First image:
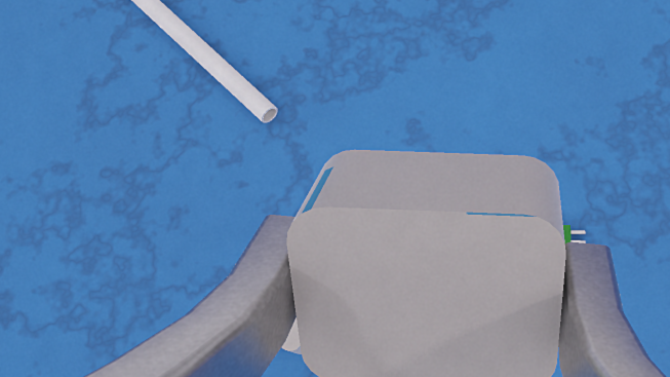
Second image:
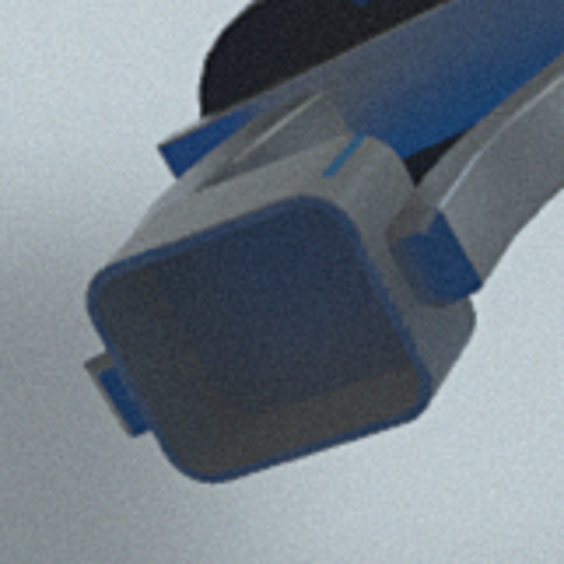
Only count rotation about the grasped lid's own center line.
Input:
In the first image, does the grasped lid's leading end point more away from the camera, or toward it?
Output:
Away
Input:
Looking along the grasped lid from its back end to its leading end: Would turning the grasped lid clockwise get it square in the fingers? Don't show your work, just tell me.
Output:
Yes
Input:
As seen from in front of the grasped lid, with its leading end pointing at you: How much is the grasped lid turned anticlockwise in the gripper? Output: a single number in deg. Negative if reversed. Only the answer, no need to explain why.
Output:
-4
